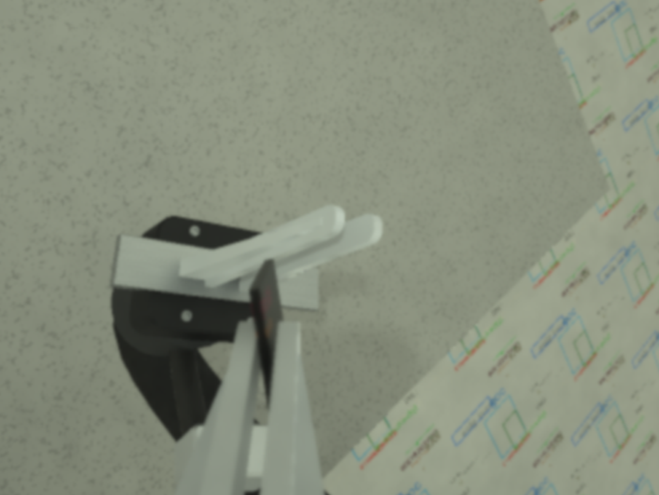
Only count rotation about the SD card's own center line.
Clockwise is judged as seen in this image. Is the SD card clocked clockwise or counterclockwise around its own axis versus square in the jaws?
counterclockwise
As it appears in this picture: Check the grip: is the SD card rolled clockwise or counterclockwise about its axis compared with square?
counterclockwise
